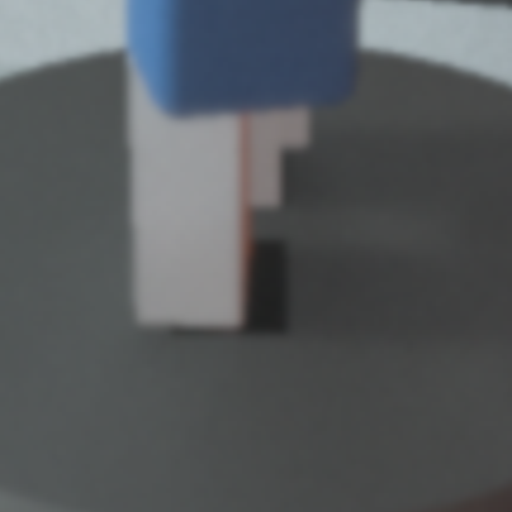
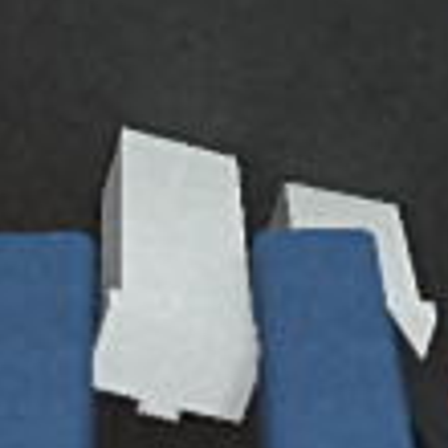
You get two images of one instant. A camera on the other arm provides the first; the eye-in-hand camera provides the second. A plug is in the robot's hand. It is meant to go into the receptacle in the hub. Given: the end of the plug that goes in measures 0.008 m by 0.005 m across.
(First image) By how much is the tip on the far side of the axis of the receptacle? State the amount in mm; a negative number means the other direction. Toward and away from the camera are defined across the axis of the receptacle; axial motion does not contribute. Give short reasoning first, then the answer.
The first image: tip at [194, 284], receptacle at [231, 285]
The second image: tip at [169, 173], receptacle at [165, 196]
Let g be the gap along the axis, d the offset away from the first image's camera, and s the offset to the right in the first image
s ≈ -1.8 mm
In the first image it looks 0.0 mm out along the axis: 0.84 g + 0.54 d = 0.0
In the second image it looks 0.3 mm across the axis (right is positive): 0.97 d - 0.24 s = 0.3
Solving: g = 0.1 mm, d = -0.1 mm
=> -0.1

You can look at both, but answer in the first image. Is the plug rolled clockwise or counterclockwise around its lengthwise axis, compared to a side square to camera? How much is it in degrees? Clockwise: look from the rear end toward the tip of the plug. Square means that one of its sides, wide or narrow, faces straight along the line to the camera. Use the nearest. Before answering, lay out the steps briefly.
Across its tip, its midline runs from [144, 282] to [245, 285]
Square to the camera, that would run from [144, 285] to [245, 283]
So it's rolled about 5° clockwise
=> 5 degrees clockwise

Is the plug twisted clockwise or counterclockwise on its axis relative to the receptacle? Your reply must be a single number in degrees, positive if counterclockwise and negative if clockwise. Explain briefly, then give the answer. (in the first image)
Across its tip, its midline runs from [144, 282] to [245, 285]
Matched to the receptacle, that would run from [144, 284] to [245, 284]
So it's rolled about 3° clockwise
=> -3

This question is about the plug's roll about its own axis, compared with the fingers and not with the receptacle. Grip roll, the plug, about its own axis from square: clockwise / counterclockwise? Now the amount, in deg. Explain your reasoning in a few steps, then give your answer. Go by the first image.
Across its tip, its midline runs from [144, 282] to [245, 285]
Square in the fingers, that would run from [145, 291] to [243, 277]
So it's rolled about 17° clockwise
=> 17 degrees clockwise

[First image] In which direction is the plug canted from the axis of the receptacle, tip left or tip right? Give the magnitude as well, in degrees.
0 degrees

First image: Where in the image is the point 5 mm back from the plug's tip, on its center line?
[193, 196]

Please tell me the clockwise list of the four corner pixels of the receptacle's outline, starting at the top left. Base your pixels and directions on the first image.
[175, 238], [287, 238], [289, 334], [171, 334]

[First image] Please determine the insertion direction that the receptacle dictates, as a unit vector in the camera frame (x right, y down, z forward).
[0.00, 0.82, 0.58]

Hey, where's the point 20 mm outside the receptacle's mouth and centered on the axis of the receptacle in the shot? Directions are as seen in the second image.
[170, 343]

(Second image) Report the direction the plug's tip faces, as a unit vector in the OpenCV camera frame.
[-0.04, -0.48, 0.87]

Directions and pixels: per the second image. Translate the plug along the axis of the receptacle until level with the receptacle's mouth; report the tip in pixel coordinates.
[169, 172]

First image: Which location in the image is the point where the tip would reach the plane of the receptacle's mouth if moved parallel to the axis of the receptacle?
[194, 286]

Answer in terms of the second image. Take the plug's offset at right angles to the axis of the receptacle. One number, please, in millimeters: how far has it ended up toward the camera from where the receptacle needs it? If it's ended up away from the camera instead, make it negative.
+1.8 mm

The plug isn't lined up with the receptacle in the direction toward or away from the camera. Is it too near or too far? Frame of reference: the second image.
Too near
